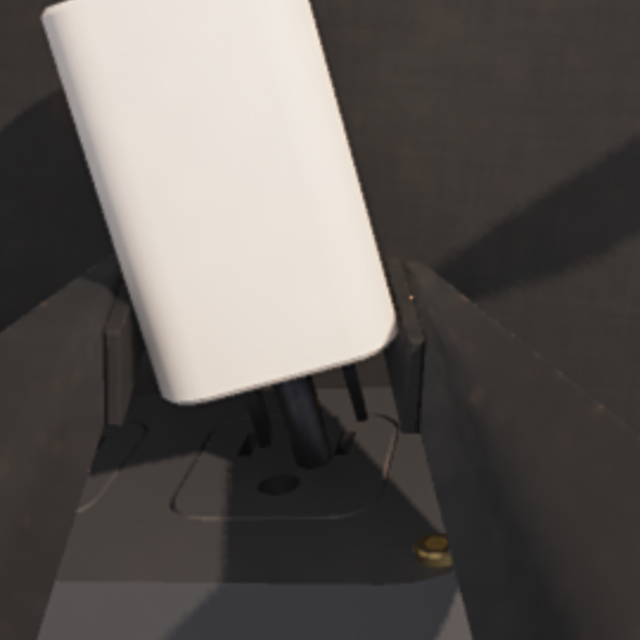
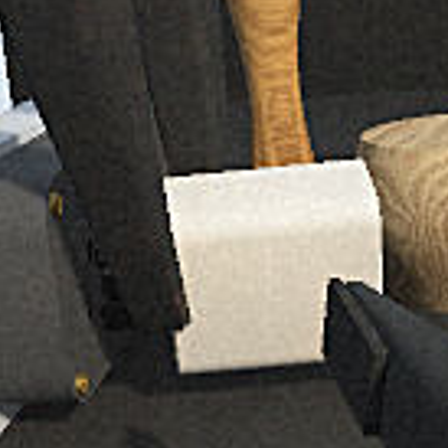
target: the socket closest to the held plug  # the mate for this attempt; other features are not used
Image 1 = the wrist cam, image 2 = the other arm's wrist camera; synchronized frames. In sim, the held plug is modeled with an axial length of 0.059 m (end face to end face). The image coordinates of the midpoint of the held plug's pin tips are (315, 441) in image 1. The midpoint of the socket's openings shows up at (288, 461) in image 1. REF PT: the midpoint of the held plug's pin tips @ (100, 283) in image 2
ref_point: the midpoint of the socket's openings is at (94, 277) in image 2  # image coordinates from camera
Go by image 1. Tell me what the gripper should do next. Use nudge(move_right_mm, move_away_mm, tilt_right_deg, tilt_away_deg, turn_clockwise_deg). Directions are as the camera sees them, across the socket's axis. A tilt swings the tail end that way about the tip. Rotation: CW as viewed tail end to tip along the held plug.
nudge(-3.5, 0.6, 9, -3, 12)
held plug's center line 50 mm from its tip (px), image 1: (199, 51)
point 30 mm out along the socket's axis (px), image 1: (258, 231)
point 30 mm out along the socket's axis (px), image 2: (228, 270)
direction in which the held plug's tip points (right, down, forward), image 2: [-0.99, 0.10, 0.13]
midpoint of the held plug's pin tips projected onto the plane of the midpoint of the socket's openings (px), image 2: (89, 283)
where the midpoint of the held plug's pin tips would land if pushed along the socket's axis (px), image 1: (317, 460)
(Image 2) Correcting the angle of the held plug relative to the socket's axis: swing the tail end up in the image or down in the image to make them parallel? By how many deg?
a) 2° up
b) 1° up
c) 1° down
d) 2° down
d
